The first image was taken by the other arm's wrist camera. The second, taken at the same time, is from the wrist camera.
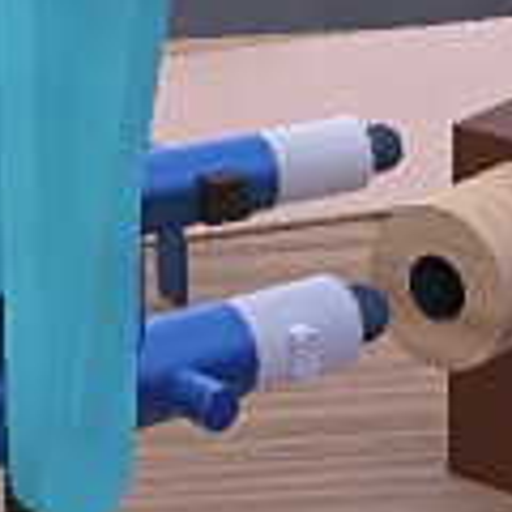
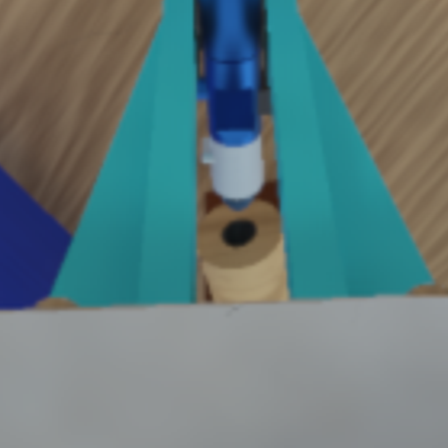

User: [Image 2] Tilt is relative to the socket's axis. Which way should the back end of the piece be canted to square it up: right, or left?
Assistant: It should be canted left.
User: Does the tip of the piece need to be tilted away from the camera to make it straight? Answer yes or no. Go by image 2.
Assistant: no
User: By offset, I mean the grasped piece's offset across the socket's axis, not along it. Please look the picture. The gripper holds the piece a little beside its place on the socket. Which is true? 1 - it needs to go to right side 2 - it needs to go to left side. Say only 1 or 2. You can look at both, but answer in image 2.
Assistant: 2
